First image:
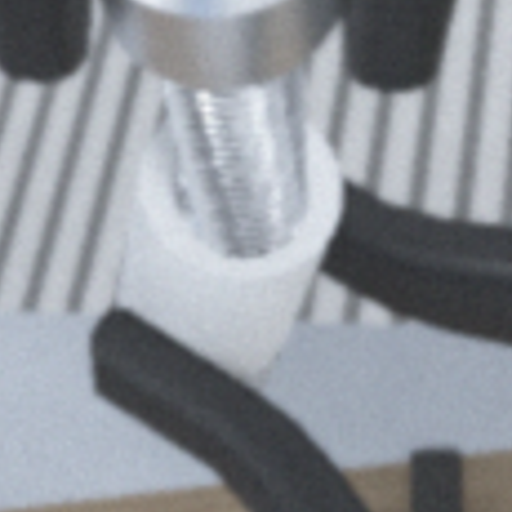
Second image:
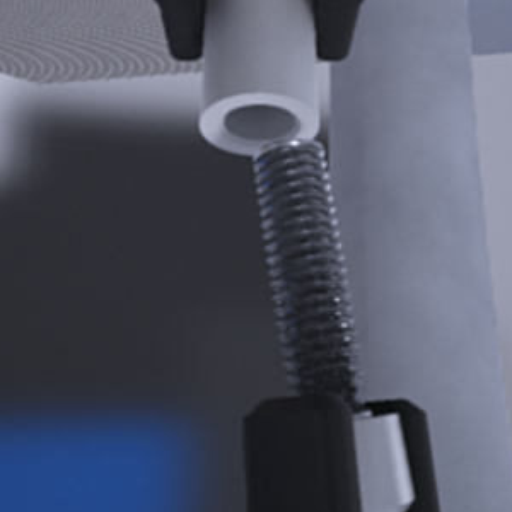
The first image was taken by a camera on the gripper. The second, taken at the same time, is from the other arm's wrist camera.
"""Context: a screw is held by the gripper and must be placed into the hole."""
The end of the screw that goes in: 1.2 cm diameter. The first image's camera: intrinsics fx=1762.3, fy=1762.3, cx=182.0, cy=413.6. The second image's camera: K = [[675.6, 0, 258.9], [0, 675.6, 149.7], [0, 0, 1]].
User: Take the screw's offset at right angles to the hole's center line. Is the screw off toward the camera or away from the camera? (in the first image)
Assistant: toward the camera
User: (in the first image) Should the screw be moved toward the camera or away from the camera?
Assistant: away from the camera
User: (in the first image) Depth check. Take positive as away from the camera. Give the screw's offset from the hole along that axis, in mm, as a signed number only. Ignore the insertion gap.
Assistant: -5.3
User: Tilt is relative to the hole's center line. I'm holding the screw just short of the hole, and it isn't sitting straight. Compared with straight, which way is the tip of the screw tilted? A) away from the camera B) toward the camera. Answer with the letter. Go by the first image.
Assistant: A
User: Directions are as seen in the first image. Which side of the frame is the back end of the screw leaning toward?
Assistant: Left
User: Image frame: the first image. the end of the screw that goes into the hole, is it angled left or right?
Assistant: right
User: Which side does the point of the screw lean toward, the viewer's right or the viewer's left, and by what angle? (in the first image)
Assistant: The viewer's right, 9°
